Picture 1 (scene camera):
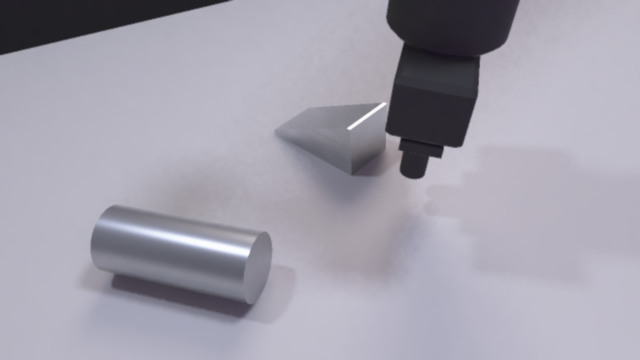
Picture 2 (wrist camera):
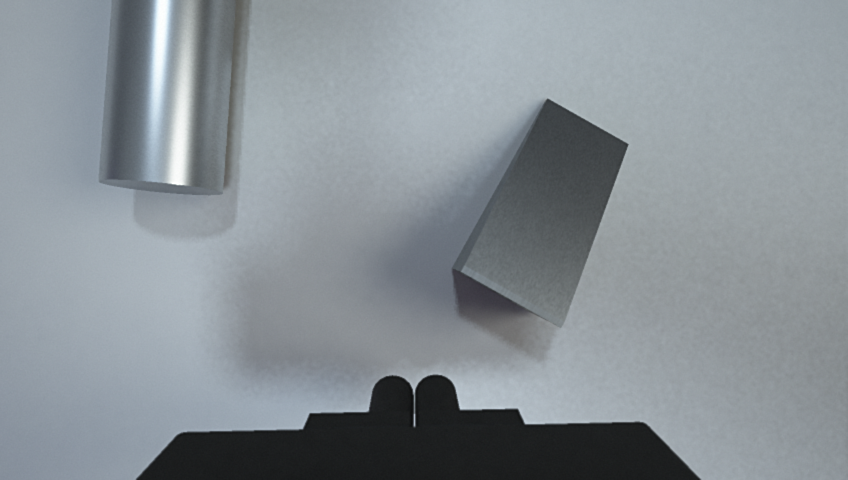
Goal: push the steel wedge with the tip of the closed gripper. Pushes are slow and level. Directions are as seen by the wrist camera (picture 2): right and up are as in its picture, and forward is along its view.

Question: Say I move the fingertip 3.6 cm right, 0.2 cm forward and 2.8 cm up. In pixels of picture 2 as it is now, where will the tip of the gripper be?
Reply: (533, 299)

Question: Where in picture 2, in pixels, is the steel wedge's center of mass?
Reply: (533, 228)

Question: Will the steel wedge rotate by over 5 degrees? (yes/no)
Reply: yes
